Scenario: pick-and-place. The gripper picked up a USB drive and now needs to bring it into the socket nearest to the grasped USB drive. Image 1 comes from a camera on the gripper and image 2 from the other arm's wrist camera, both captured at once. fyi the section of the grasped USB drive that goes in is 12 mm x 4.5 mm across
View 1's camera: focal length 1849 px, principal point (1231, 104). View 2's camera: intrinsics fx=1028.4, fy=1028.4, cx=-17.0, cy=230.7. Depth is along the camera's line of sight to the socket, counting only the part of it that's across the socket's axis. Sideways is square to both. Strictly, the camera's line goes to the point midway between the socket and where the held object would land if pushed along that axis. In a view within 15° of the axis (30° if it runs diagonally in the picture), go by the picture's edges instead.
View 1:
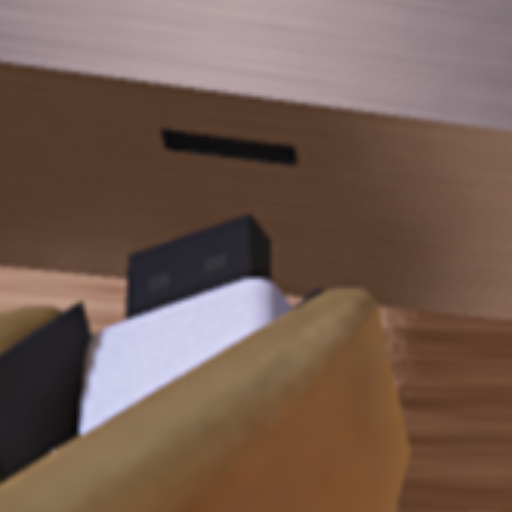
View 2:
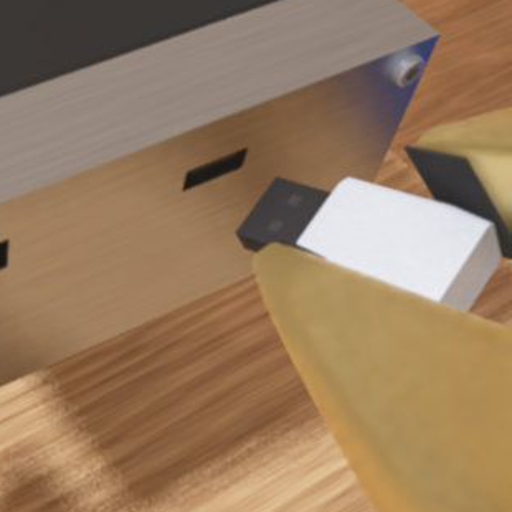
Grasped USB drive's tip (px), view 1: (200, 246)
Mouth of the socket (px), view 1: (230, 147)
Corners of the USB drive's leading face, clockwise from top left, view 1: (126, 253), (250, 211), (272, 240), (150, 282)
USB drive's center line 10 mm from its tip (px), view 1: (199, 318)
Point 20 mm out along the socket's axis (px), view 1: (182, 328)
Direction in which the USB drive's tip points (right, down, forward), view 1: [-0.37, -0.63, 0.68]
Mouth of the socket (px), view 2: (215, 169)
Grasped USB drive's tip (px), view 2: (259, 212)
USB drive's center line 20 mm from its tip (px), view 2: (371, 249)
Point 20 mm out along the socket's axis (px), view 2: (291, 252)
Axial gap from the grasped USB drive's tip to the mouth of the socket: 0.0117 m
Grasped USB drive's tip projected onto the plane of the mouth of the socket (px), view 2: (215, 164)
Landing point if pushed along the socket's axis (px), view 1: (228, 142)

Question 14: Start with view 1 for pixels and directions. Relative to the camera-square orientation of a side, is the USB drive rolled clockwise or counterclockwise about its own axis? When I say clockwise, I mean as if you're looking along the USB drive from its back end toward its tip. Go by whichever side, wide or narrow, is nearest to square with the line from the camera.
Counterclockwise

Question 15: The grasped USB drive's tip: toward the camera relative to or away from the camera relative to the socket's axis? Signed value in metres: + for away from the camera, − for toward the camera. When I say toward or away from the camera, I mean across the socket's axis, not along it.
-0.0011

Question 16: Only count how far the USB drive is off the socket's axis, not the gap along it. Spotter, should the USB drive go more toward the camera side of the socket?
No

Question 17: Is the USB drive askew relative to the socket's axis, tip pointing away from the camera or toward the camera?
Away

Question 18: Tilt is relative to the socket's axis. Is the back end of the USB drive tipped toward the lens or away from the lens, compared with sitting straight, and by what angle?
Toward the lens, 25.2°

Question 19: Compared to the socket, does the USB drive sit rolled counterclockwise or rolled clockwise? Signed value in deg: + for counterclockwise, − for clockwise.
23.7

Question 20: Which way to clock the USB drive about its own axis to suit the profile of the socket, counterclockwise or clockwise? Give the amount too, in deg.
23.7 deg clockwise
